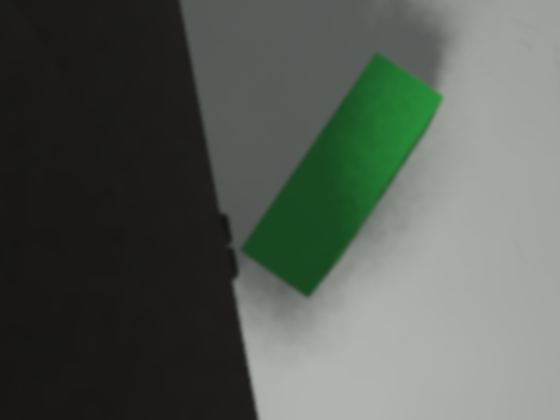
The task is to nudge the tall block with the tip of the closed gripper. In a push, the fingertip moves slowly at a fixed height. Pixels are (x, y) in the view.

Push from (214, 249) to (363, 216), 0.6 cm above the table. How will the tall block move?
It slides, and turns counterclockwise by about 30° (seen from above).
